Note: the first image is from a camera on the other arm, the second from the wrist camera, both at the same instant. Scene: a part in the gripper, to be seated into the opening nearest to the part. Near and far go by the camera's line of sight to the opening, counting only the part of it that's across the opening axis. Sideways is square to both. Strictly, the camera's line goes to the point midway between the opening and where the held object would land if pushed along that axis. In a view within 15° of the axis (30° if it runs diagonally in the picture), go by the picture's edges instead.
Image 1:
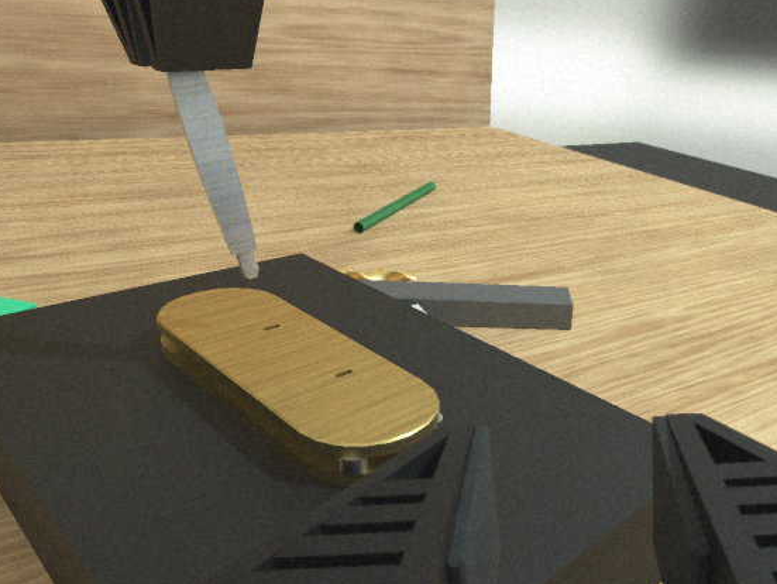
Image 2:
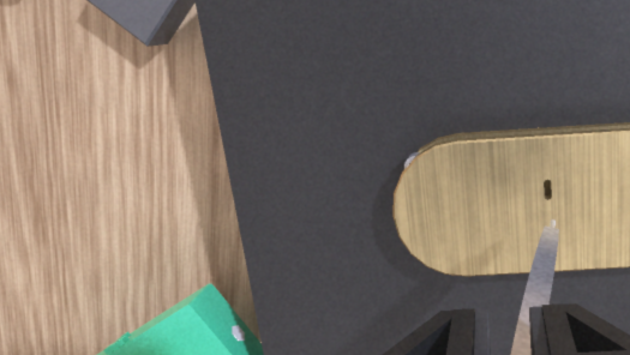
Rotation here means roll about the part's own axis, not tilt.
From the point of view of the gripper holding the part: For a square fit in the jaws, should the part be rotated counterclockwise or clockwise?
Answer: Counterclockwise
